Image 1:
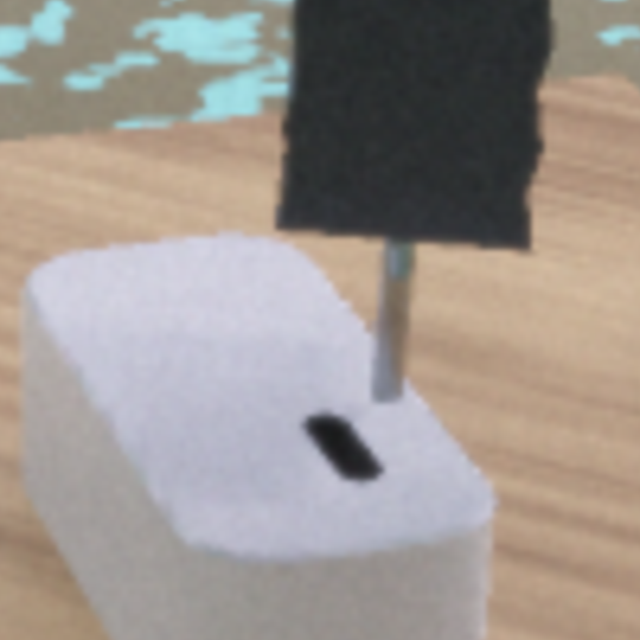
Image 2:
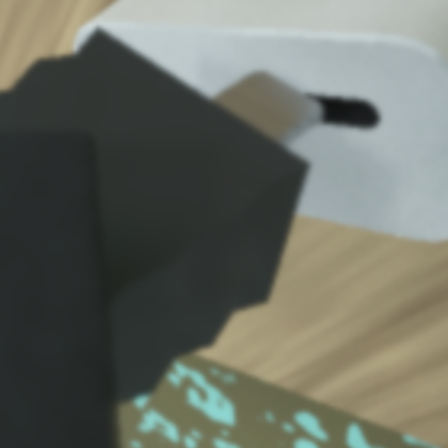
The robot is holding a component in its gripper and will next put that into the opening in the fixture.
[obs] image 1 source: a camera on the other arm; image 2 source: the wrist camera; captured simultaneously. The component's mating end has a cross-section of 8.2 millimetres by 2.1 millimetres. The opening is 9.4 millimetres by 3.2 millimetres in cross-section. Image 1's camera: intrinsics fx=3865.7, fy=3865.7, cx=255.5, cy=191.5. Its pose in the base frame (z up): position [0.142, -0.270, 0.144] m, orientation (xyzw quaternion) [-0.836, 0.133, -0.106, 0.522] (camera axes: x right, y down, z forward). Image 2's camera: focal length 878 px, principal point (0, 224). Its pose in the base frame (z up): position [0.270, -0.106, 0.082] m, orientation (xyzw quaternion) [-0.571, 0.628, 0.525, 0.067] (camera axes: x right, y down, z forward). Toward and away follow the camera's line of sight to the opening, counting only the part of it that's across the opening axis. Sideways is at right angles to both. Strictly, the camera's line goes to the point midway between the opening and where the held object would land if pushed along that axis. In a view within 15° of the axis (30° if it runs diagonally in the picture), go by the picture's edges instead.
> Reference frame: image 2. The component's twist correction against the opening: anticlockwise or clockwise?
The twist correction is anticlockwise.

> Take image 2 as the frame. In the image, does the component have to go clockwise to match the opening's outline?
No.

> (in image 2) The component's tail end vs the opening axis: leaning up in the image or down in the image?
Up

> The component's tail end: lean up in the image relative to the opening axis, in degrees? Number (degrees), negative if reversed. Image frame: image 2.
8

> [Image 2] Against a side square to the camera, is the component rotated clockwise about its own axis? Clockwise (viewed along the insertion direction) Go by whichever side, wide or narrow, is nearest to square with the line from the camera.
No
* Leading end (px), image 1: (386, 384)
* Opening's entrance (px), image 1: (342, 447)
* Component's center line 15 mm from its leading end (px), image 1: (406, 168)
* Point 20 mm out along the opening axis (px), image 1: (357, 173)
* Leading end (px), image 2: (289, 94)
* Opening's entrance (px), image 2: (331, 110)
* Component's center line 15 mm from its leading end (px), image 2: (171, 172)
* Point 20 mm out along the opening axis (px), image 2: (204, 238)
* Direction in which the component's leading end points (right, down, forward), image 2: [0.78, -0.49, 0.39]
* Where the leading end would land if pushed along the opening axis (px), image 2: (309, 75)
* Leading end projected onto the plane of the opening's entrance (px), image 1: (384, 428)

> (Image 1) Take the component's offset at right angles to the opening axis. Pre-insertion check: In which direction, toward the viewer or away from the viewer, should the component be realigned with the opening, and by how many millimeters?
Toward the viewer, 2.9 mm
